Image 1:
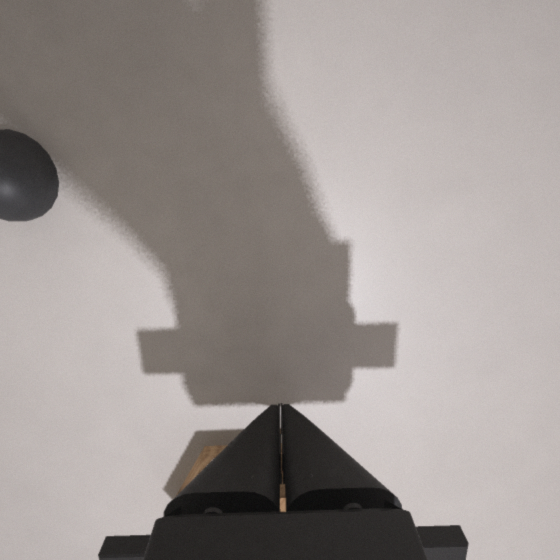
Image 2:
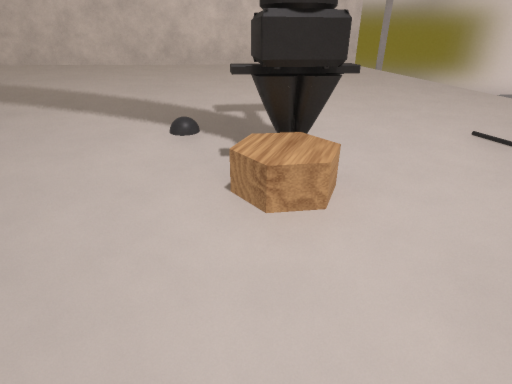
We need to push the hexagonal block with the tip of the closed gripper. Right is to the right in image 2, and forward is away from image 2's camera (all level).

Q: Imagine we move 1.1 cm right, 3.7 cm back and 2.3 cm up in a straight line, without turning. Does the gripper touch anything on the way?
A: Yes
